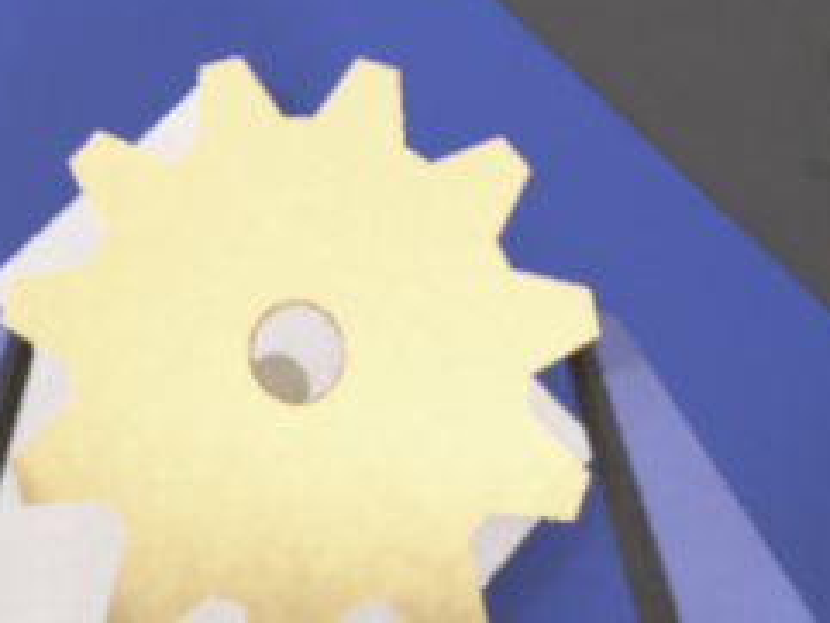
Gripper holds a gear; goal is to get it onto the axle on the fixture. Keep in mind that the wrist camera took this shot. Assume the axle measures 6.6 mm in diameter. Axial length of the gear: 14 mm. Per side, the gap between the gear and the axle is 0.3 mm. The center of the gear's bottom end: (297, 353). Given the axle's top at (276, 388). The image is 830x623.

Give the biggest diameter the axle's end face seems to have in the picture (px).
72
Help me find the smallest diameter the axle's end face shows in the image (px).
66
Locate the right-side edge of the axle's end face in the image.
(309, 388)
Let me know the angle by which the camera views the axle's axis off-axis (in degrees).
5
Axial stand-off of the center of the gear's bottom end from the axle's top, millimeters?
Can't tell exactly from nearly end-on: about 20 to 36 mm. A look from the side would help.
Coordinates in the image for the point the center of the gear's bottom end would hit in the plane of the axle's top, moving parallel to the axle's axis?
(280, 380)
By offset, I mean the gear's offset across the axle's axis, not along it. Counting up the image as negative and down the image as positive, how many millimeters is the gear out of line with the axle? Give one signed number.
-1 mm
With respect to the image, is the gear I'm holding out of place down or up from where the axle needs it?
up
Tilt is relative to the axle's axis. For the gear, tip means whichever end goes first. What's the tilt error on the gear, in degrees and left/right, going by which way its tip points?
4° right
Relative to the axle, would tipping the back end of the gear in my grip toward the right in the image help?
Yes
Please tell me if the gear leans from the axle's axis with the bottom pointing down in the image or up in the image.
Up
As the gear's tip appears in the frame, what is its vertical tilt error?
Tip tilted up
